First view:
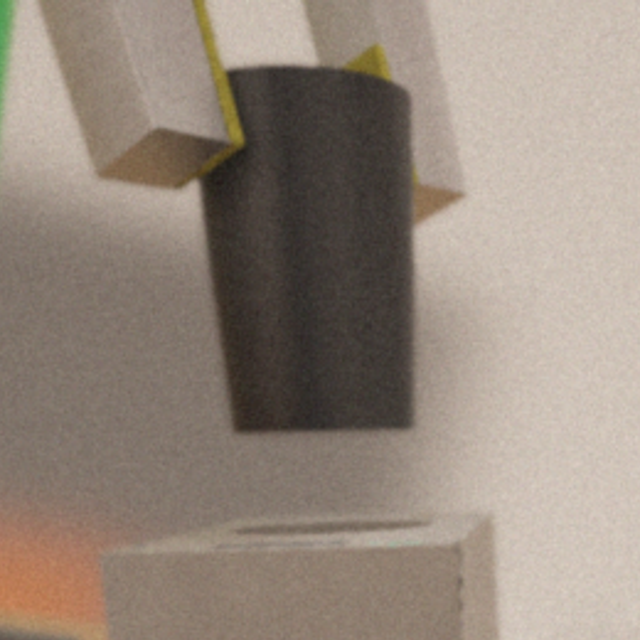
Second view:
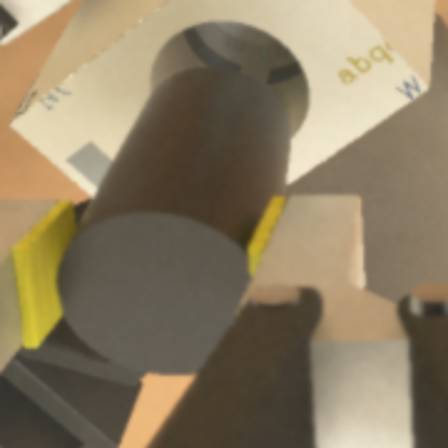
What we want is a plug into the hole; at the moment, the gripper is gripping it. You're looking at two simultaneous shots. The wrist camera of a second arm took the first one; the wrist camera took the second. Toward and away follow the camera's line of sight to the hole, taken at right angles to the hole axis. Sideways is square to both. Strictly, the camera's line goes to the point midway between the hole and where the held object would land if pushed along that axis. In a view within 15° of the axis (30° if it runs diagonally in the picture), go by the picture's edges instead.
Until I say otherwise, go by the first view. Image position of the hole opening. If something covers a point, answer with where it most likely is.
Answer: (332, 527)

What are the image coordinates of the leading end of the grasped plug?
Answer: (325, 431)

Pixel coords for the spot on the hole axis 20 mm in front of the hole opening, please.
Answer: (320, 359)

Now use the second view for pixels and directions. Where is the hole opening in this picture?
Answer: (230, 92)

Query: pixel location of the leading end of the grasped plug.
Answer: (217, 131)

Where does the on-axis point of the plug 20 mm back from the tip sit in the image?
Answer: (190, 212)

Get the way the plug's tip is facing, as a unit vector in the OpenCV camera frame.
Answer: [-0.01, -0.55, 0.84]

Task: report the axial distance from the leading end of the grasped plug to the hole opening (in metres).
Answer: 0.0115 m

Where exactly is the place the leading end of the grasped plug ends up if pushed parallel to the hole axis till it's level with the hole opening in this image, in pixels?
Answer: (230, 92)

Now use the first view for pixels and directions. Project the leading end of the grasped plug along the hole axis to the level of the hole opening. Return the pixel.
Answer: (332, 527)

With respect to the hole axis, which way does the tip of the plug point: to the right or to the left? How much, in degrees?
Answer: 0°

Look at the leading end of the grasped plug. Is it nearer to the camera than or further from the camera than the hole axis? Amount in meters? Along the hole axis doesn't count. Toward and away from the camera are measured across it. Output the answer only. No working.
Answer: 0.0000 m

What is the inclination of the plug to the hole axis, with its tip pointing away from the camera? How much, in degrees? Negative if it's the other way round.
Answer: 0
